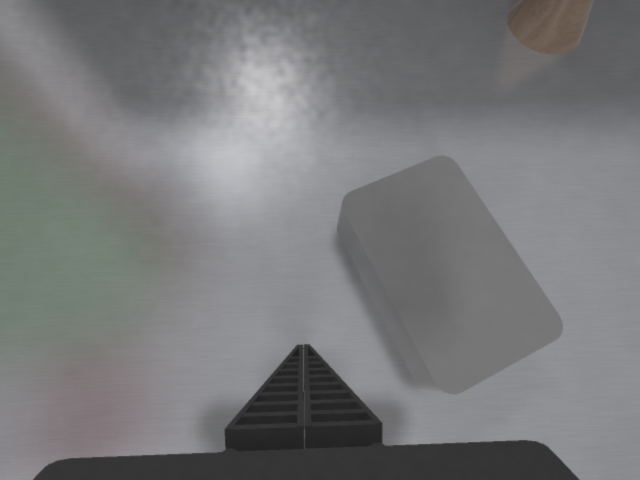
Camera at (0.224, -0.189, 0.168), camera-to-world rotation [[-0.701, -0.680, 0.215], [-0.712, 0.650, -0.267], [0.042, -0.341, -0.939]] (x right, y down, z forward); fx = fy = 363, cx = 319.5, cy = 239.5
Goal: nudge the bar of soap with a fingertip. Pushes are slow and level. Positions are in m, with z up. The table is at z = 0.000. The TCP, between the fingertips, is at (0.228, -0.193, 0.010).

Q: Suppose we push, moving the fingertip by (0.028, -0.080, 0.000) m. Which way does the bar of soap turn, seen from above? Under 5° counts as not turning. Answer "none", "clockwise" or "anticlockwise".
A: clockwise
